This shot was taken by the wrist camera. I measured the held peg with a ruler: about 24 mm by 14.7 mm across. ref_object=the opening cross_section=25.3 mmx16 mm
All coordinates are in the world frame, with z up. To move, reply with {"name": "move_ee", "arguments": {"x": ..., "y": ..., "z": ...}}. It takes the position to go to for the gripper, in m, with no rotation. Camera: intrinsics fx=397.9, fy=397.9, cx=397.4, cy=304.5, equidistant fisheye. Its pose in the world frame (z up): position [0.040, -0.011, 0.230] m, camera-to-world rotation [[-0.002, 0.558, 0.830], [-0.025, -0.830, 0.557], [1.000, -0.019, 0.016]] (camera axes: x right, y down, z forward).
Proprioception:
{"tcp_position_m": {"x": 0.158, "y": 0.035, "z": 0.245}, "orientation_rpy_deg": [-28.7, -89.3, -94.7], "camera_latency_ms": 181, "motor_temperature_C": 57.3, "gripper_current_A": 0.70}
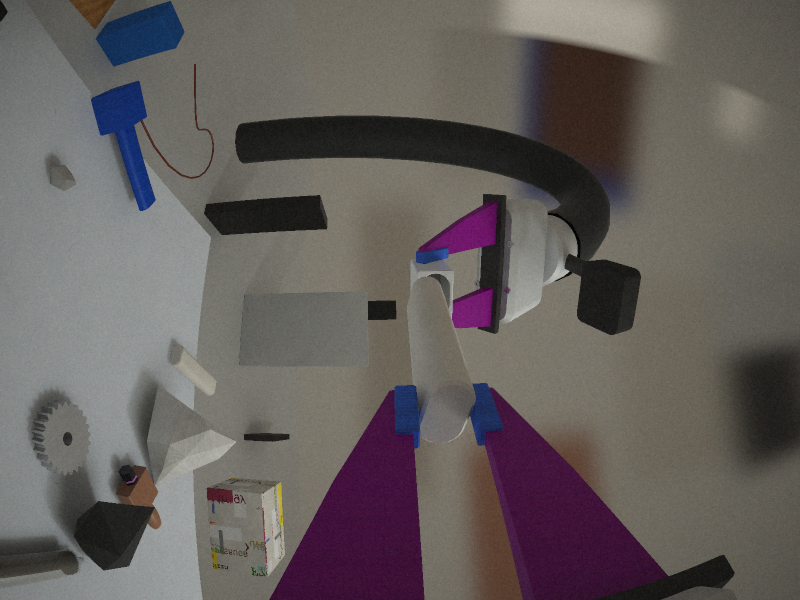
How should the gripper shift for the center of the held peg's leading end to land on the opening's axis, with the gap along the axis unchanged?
{"name": "move_ee", "arguments": {"x": 0.161, "y": 0.033, "z": 0.253}}
